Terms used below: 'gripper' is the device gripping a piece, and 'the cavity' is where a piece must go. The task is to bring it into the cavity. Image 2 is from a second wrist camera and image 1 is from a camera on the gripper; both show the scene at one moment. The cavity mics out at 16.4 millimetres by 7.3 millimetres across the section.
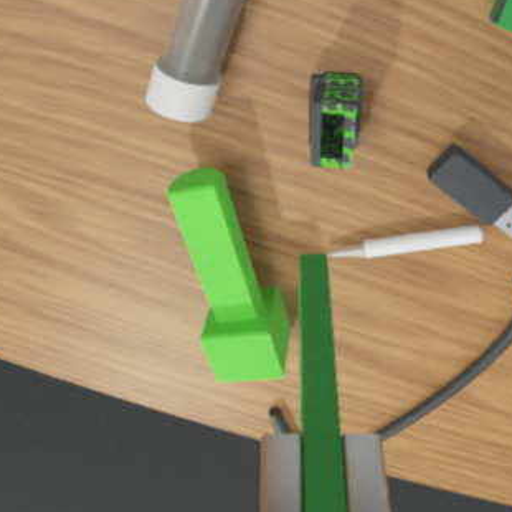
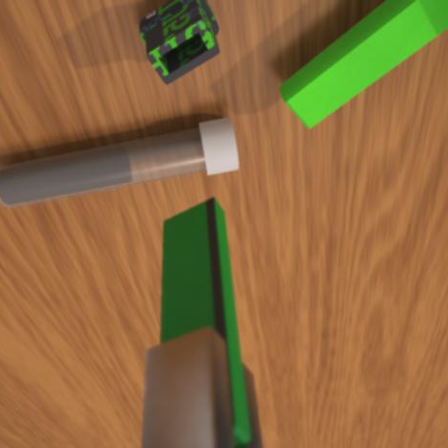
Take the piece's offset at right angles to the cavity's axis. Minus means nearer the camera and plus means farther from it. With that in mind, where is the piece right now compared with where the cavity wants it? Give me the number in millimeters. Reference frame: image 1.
-5 mm
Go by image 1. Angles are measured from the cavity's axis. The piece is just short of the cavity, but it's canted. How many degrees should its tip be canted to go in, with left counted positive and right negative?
-6°
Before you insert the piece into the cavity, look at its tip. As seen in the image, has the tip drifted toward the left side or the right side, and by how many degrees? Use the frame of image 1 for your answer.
The left side, 6 degrees
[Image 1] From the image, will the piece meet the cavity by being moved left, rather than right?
No
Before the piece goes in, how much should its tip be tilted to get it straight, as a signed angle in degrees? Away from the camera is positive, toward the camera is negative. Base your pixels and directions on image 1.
-2°
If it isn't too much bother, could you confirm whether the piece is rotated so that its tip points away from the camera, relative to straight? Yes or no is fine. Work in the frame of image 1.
Yes
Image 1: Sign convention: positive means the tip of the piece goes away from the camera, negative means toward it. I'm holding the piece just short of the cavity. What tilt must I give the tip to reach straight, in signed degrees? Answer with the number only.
-2
